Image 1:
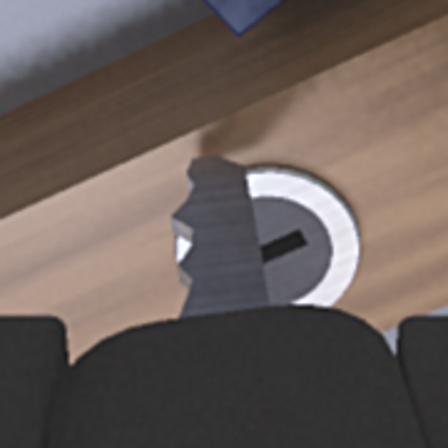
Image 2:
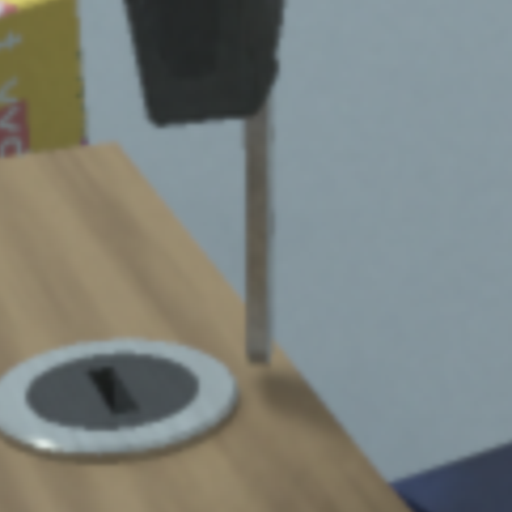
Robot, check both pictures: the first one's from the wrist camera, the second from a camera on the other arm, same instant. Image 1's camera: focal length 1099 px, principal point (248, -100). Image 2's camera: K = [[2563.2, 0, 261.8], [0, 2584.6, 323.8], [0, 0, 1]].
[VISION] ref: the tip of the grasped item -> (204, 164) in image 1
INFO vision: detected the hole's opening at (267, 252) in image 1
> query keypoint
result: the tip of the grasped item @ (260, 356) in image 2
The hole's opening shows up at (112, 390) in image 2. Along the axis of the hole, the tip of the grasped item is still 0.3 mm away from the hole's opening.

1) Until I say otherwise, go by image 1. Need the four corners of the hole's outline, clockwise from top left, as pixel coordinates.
(226, 260), (299, 228), (309, 244), (236, 275)
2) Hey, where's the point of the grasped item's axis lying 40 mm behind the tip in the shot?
(232, 434)
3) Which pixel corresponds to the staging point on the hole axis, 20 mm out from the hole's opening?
(271, 383)
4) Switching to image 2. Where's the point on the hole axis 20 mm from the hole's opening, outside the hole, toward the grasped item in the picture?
(96, 163)
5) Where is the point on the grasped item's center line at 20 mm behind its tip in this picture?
(260, 141)
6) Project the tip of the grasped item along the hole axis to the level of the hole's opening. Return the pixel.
(260, 360)
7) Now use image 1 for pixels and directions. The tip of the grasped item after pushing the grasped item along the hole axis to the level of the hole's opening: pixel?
(204, 162)
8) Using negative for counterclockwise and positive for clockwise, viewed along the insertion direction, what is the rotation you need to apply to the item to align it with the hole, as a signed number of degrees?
-22.4°
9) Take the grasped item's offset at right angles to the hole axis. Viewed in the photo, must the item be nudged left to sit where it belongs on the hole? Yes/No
No
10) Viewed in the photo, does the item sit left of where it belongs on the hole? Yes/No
Yes
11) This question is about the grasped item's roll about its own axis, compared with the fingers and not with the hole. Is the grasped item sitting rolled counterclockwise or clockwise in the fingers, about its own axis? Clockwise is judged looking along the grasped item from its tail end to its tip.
counterclockwise
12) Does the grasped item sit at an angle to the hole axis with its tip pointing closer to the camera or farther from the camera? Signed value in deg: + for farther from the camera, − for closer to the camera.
+3.0
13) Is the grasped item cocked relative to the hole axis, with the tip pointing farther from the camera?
yes
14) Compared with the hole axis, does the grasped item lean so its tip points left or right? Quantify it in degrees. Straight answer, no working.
left, 5.0°
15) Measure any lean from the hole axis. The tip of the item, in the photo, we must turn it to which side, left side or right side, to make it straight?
right
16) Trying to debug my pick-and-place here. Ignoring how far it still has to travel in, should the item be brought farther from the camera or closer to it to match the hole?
Farther
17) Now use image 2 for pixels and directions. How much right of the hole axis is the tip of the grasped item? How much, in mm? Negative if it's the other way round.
+13
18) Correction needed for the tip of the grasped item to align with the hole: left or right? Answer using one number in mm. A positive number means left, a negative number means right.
+13
